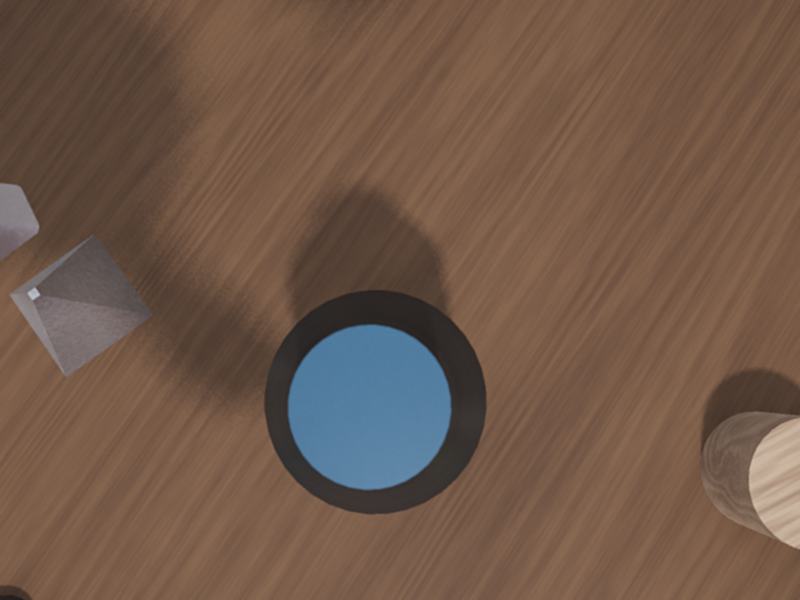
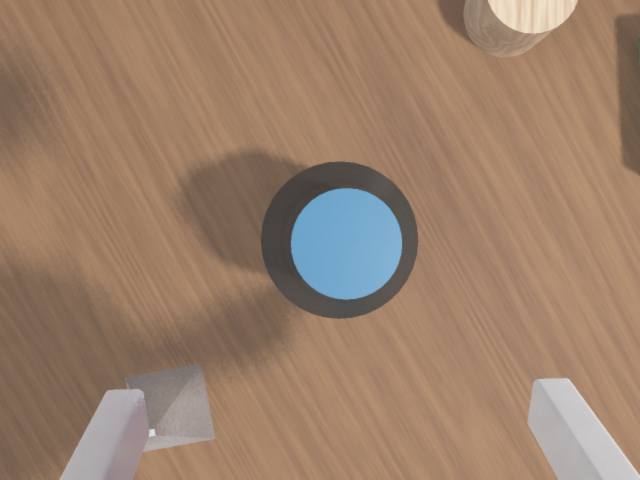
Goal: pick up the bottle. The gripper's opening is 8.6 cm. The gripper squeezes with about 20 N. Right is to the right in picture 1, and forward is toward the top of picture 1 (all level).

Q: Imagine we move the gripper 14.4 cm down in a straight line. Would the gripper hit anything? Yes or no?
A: Yes
